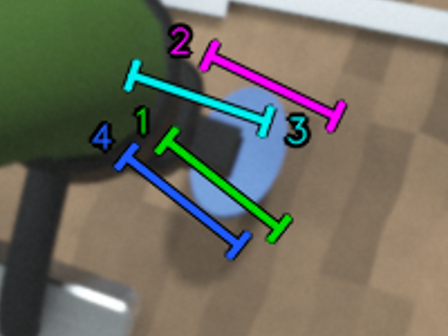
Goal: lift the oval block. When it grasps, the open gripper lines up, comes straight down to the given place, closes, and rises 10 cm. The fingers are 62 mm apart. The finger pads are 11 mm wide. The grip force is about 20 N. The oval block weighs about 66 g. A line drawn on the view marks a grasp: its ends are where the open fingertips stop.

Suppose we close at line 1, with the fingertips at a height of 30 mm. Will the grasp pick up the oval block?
Yes
